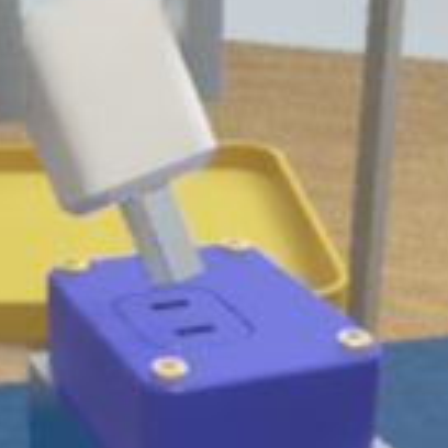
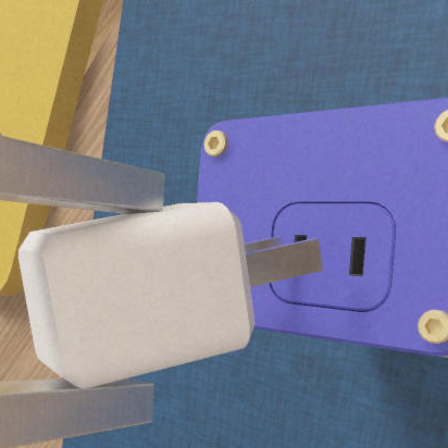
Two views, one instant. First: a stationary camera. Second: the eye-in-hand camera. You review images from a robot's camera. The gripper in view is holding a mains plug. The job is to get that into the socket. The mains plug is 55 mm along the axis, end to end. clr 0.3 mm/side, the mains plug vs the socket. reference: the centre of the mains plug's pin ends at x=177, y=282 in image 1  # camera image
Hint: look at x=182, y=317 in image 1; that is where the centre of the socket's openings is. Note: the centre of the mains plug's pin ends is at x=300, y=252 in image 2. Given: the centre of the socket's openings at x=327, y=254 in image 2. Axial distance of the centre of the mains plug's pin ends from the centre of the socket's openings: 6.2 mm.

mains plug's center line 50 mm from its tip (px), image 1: x=77, y=32
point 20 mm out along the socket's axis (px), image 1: x=184, y=217
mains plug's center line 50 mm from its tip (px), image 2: x=65, y=304
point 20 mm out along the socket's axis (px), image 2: x=273, y=250
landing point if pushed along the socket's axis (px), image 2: x=316, y=253
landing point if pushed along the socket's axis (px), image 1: x=177, y=312
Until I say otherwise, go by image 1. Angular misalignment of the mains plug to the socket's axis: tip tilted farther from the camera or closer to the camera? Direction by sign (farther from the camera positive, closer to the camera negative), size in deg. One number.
-18
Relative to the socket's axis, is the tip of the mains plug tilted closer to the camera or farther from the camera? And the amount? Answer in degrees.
closer, 18 degrees
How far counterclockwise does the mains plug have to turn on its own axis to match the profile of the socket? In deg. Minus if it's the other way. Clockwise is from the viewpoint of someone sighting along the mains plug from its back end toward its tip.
-2
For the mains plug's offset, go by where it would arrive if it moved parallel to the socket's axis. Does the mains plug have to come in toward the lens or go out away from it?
in
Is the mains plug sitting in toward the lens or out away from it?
out
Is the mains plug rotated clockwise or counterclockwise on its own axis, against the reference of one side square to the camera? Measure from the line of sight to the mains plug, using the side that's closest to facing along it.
counterclockwise
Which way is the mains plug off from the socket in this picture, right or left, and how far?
Left, 0.9 mm
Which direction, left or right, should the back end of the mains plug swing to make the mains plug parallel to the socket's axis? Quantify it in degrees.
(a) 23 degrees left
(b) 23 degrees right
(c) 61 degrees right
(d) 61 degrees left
b
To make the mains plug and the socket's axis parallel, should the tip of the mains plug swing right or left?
left
